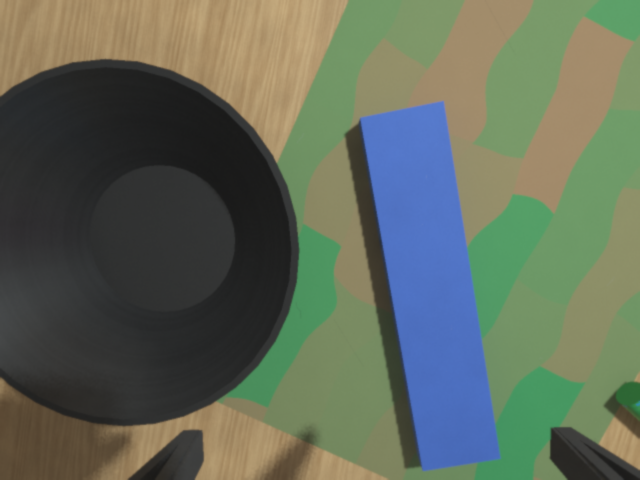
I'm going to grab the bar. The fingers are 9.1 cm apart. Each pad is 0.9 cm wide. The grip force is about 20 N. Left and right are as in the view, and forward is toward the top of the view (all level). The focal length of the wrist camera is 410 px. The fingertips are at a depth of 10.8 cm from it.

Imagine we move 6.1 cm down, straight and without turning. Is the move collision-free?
Yes

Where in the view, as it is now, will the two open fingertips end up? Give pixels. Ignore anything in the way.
(249, 358) and (470, 355)

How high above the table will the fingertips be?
7.1 cm
